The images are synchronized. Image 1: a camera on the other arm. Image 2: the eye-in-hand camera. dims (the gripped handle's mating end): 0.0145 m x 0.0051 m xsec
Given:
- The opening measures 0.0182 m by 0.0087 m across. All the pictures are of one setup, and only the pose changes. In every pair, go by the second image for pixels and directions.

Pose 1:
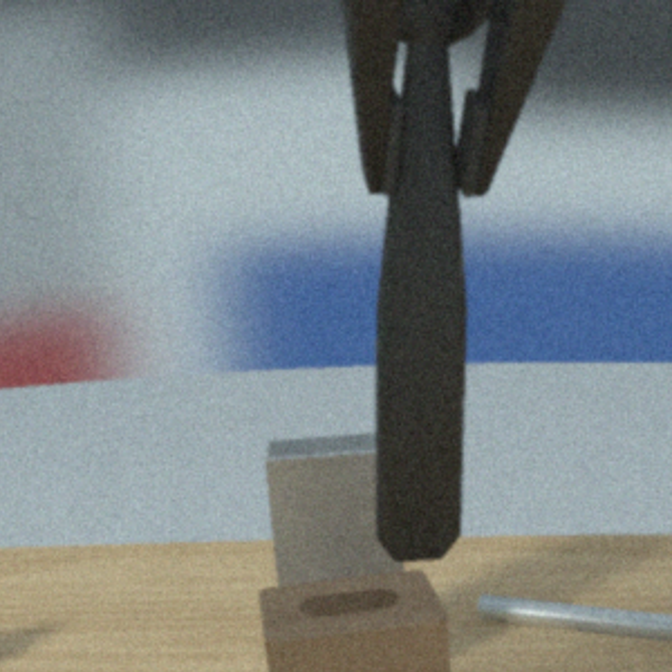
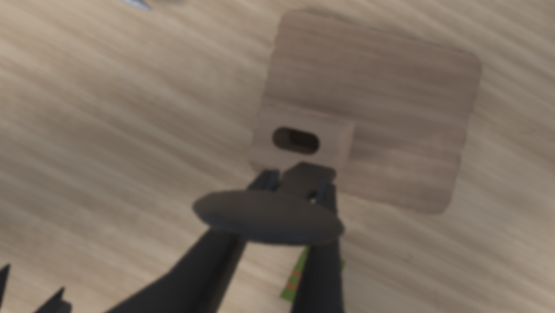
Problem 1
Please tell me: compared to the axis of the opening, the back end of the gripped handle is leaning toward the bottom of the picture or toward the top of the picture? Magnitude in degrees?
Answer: 0 degrees
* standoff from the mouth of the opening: 10.4 mm

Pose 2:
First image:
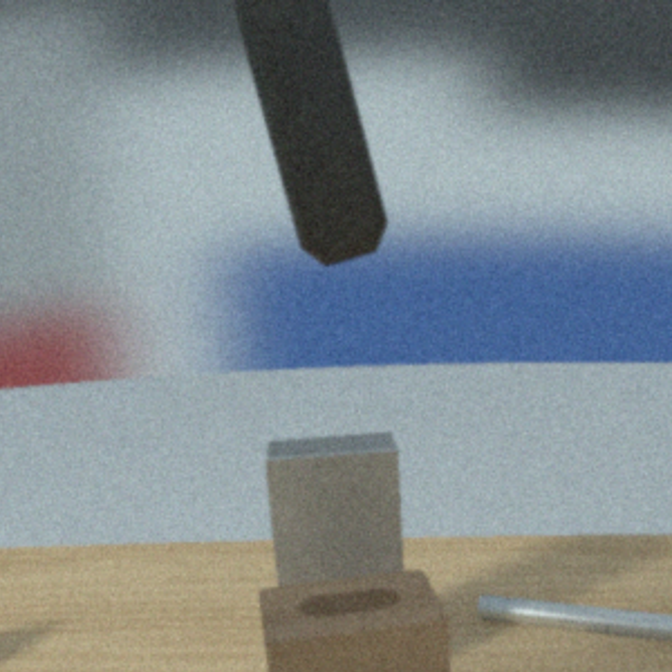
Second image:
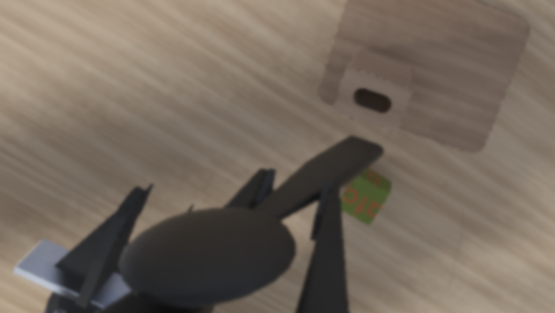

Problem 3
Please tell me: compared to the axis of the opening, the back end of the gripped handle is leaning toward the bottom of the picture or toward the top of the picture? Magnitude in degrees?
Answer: 4 degrees up
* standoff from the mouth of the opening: 60.4 mm

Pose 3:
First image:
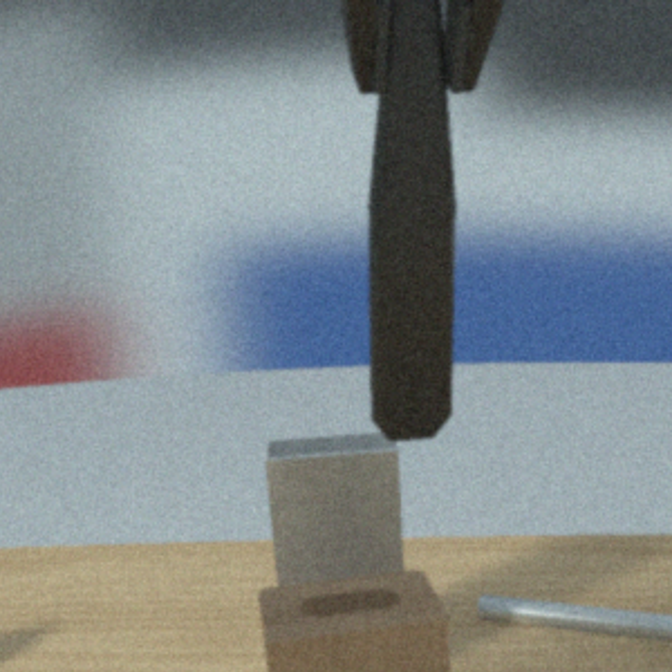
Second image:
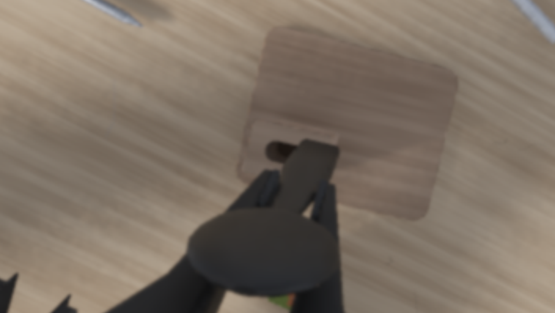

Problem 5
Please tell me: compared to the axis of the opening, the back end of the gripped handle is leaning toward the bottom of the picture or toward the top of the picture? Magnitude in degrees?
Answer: 8 degrees down
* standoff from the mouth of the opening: 27.2 mm

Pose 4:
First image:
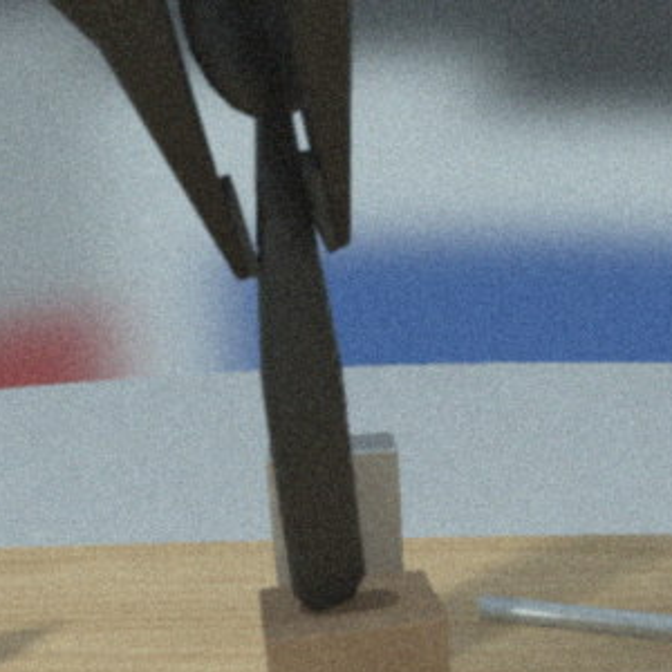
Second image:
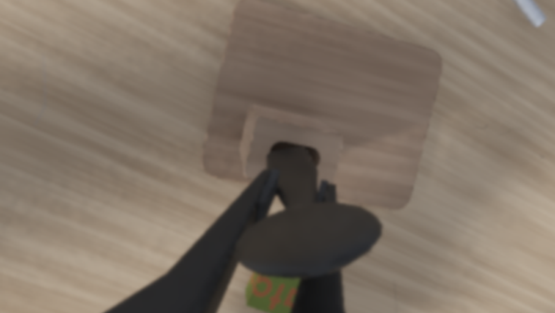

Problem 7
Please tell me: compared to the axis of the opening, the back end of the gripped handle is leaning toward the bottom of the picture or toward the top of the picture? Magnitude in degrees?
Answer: 0 degrees
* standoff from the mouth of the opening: 0.4 mm

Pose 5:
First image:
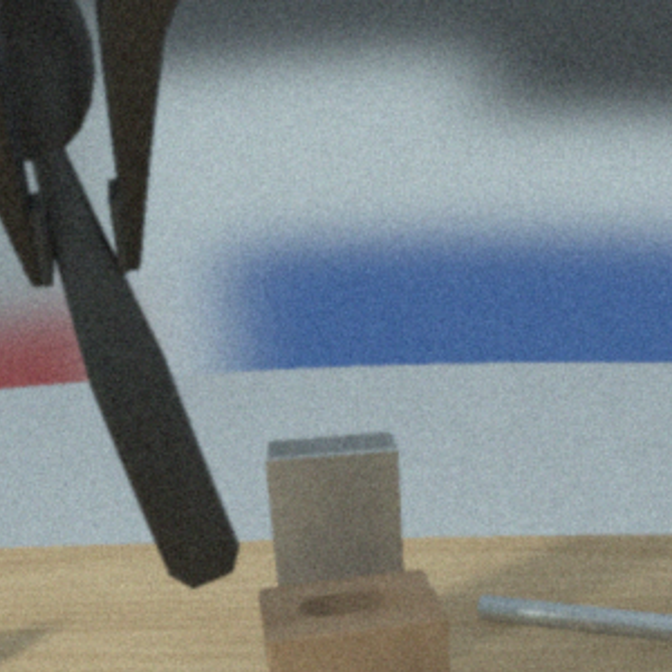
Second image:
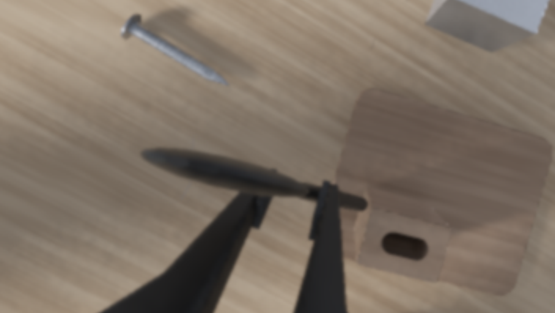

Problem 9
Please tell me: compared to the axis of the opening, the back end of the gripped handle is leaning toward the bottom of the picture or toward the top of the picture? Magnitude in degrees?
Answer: 11 degrees up
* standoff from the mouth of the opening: 2.7 mm
